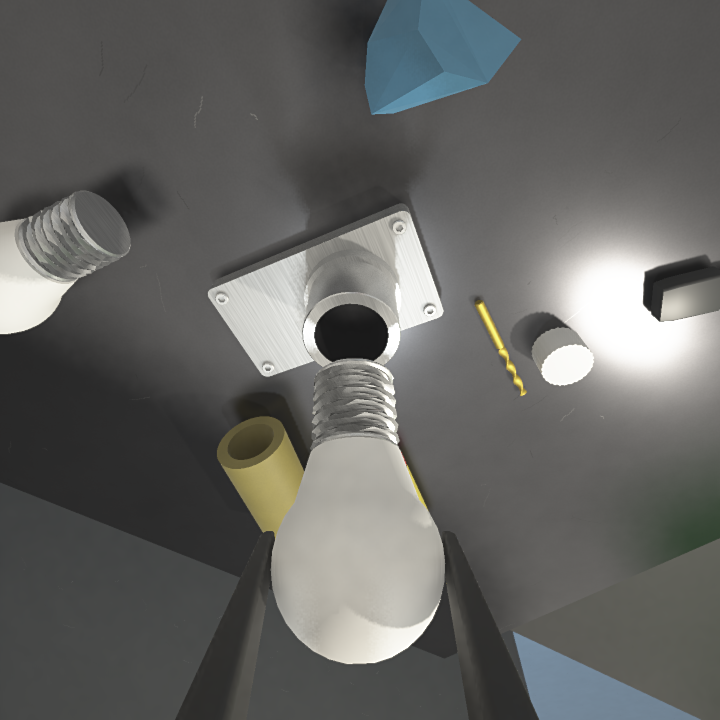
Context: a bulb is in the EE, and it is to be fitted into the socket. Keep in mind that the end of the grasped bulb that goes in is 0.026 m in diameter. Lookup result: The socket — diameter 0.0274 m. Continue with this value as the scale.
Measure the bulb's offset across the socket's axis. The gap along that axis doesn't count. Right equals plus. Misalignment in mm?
1 mm
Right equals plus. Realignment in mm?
-1 mm
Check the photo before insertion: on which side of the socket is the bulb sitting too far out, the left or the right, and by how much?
The right, 1 mm
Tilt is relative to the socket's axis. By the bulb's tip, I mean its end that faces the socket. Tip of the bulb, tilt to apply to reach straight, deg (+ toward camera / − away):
-20°
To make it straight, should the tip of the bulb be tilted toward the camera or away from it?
The tip should be tilted 20° away from the camera.
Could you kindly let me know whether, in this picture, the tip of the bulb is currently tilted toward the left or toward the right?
The tip is tilted toward the left.
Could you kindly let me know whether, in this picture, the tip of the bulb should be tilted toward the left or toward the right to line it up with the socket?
The tip should be tilted toward the right.
